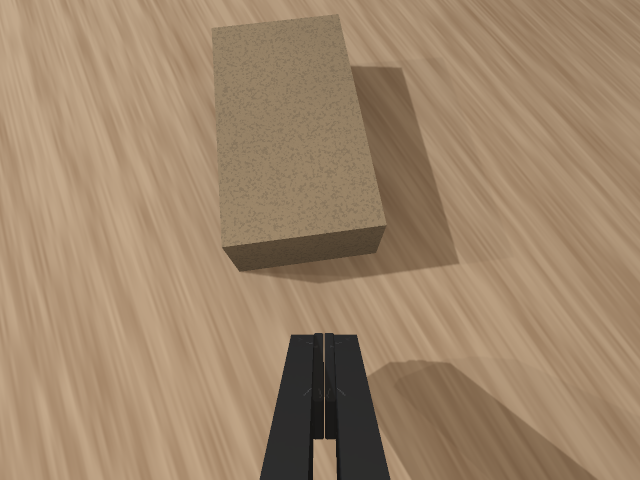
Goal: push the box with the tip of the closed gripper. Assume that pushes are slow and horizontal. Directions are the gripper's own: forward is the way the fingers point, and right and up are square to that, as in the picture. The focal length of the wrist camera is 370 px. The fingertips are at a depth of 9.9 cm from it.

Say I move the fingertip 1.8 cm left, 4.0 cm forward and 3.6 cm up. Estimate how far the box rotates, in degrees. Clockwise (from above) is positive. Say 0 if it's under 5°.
11

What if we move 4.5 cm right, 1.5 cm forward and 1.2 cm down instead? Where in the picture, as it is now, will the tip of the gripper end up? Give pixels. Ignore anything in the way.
(465, 347)
